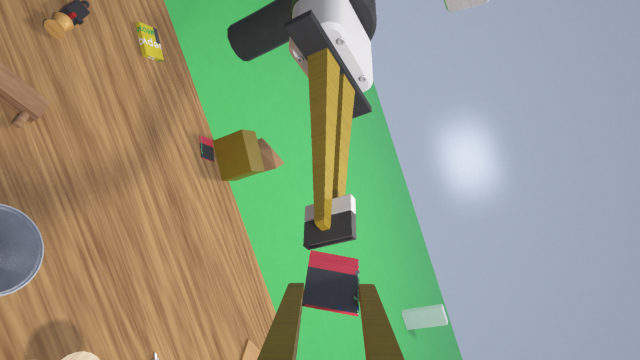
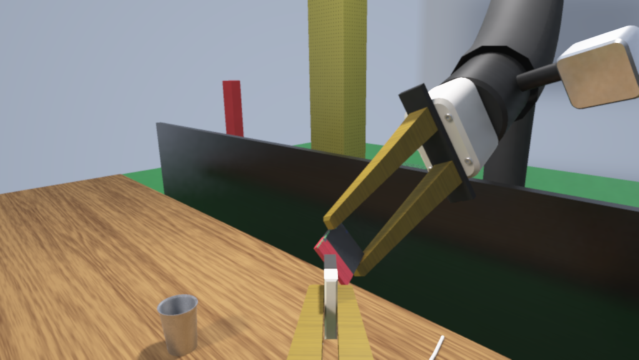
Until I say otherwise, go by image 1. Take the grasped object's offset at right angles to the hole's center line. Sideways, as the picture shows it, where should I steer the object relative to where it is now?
Further left
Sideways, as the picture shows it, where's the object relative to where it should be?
Too far right
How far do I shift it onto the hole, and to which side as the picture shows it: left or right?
2.7 mm to the left
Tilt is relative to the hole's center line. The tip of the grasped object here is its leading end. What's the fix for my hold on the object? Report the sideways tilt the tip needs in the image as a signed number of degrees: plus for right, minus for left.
-4°
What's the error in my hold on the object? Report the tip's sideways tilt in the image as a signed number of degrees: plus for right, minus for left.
4°
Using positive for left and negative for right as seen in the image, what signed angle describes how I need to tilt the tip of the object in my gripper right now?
4°
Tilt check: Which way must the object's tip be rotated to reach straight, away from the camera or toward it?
The tip must be rotated 22° toward the camera.
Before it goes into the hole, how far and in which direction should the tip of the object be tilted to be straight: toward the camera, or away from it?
22° toward the camera
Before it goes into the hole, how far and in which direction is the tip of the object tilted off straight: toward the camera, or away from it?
22° away from the camera
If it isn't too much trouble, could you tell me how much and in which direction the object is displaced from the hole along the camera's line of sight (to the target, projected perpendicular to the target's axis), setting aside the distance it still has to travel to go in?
1.8 mm toward the camera
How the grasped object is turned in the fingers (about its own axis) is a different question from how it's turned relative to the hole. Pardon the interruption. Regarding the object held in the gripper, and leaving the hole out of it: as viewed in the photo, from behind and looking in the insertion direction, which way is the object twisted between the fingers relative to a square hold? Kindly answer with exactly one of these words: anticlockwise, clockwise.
clockwise
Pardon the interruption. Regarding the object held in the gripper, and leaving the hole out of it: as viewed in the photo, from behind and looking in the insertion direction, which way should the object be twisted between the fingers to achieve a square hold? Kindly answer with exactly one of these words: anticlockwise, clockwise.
anticlockwise
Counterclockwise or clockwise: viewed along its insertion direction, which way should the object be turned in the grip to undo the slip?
It should be turned counterclockwise in the grip.
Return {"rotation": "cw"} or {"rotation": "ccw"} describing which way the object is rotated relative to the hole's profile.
{"rotation": "cw"}
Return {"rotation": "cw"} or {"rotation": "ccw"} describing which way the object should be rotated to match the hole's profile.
{"rotation": "ccw"}
